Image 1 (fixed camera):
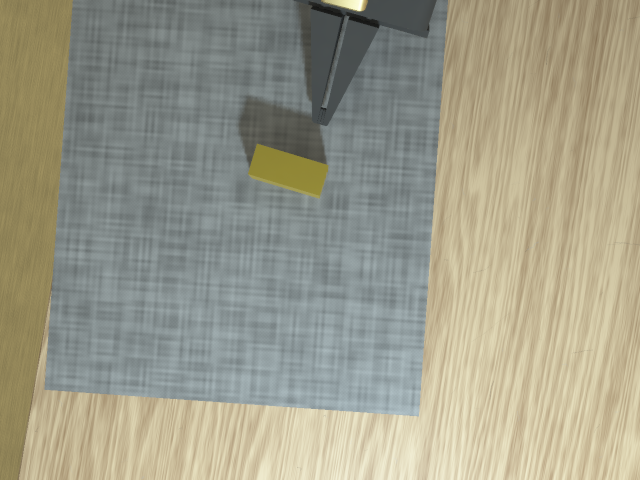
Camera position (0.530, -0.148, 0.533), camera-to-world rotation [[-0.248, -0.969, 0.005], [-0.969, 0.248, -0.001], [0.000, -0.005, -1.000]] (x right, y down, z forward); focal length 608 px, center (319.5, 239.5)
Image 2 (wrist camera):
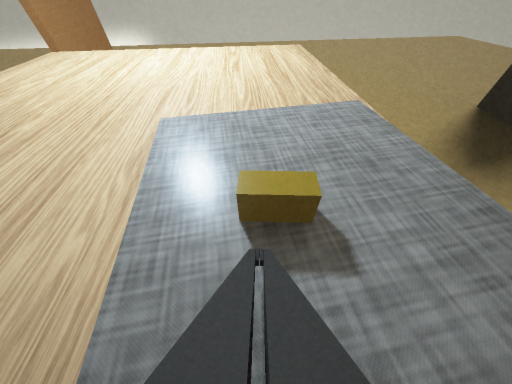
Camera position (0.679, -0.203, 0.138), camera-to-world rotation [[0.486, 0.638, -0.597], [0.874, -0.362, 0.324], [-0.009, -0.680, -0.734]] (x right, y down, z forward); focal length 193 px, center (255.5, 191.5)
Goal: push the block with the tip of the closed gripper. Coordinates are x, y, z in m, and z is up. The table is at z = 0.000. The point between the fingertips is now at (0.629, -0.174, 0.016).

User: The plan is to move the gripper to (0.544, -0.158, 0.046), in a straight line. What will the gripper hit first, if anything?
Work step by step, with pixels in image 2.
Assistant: Path of the gripper's tip: (259, 251) to (226, 144)
Height above the table: 0.016 m to 0.046 m
After 0.039 m, a finger hits the block at (245, 197).
Answer: The block
